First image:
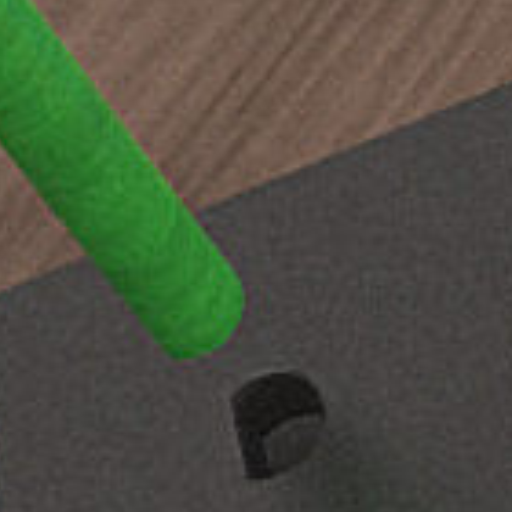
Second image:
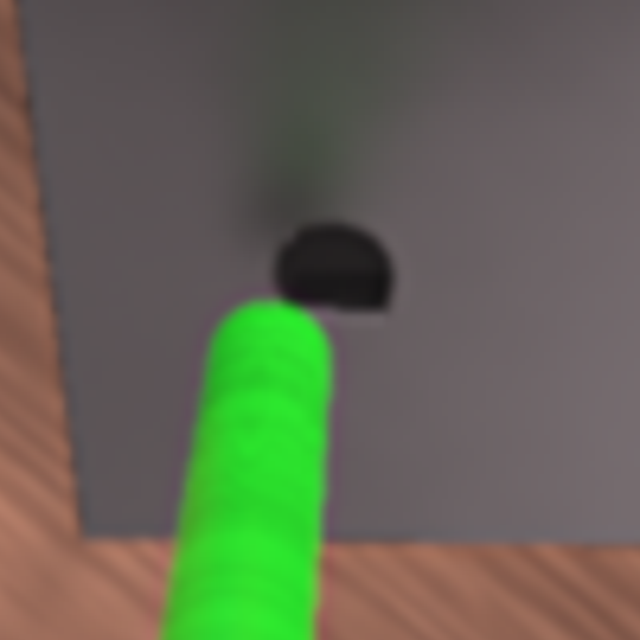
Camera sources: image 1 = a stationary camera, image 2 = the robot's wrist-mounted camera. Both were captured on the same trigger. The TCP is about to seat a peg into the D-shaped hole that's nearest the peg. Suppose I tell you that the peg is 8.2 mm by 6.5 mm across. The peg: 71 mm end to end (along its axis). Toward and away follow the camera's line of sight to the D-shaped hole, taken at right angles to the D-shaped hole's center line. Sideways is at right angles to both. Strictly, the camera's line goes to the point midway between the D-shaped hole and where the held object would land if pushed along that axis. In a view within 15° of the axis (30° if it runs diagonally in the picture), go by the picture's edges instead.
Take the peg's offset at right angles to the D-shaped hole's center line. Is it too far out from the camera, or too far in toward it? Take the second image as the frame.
Too far out from the camera, 1.1 mm.
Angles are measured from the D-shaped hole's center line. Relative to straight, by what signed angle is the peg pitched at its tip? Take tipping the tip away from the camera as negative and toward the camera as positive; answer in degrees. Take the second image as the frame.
-2°
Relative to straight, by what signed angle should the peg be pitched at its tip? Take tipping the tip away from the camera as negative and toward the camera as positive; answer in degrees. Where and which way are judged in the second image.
+2°
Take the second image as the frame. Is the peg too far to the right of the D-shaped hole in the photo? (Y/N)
N
